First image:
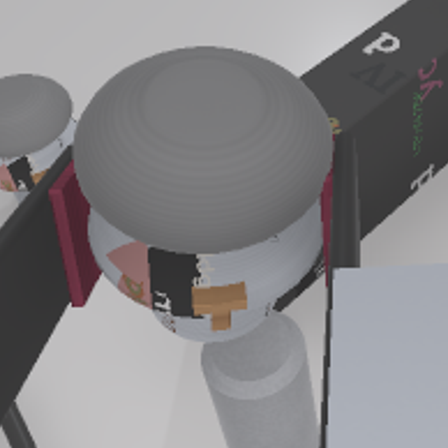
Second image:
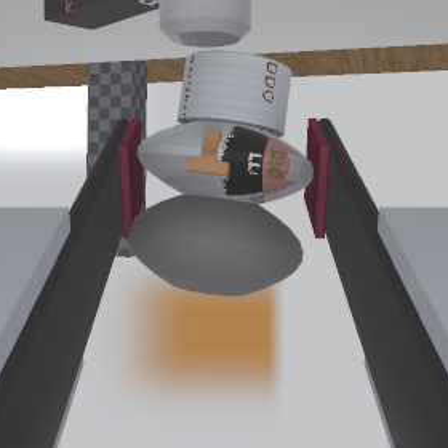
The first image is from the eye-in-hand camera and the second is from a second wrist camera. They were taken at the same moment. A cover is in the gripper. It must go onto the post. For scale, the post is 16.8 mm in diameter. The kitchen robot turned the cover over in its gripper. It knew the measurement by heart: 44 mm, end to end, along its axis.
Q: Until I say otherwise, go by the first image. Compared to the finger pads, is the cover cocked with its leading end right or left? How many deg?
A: left, 8°
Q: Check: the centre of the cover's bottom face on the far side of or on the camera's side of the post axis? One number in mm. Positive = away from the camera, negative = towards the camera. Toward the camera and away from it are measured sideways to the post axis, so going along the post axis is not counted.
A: +11.1
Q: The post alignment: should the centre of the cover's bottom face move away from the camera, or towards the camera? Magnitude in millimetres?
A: towards, 11.1 mm
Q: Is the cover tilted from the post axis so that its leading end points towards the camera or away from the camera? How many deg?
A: away, 5°
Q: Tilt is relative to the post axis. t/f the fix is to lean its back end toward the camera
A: false
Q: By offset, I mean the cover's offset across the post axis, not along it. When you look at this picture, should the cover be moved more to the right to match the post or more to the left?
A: right
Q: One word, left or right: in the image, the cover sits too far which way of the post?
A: left
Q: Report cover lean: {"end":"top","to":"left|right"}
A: {"end":"top","to":"right"}
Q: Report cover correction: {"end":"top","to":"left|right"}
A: {"end":"top","to":"left"}
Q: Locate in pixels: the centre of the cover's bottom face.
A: (213, 285)
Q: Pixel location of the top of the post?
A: (251, 345)
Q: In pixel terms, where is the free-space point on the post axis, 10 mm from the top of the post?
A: (243, 309)
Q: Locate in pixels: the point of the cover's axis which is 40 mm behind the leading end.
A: (205, 118)
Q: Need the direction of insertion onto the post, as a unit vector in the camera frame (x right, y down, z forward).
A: [0.01, 0.69, 0.72]
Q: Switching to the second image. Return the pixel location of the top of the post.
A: (205, 39)
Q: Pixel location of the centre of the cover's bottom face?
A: (238, 65)
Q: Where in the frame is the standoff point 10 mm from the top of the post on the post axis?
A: (204, 93)
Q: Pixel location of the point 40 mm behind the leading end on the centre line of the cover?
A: (211, 269)
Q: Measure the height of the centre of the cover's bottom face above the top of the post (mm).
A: 3.0 mm
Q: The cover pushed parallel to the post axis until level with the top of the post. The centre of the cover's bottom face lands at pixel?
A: (239, 50)
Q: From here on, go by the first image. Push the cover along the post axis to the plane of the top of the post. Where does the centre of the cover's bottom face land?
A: (216, 296)
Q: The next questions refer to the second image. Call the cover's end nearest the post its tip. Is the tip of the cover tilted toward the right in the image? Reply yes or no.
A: yes
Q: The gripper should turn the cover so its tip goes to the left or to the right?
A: So the tip goes to the left.
